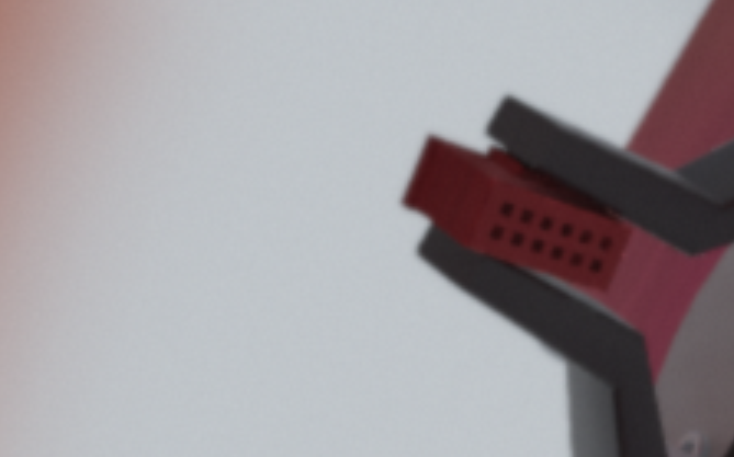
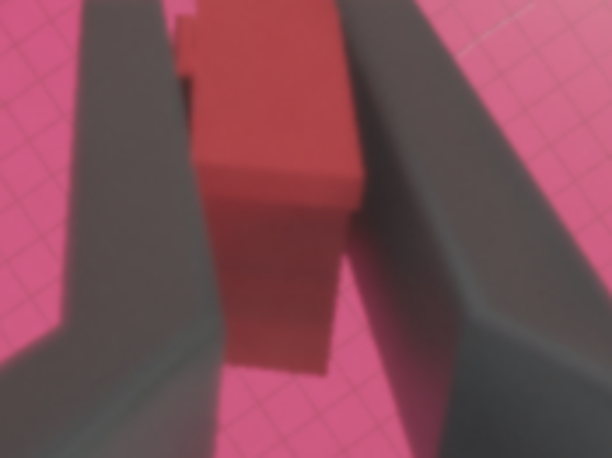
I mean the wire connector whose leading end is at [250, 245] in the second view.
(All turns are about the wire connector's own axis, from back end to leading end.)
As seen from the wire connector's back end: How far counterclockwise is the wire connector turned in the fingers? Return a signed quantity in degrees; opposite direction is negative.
-9
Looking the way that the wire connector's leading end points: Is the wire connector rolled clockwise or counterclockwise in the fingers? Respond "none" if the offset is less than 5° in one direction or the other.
clockwise
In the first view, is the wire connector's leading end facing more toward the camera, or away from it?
toward
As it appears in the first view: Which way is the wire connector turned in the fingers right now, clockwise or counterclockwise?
counterclockwise
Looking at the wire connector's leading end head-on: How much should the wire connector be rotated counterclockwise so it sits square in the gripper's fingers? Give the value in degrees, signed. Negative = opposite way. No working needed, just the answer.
-9
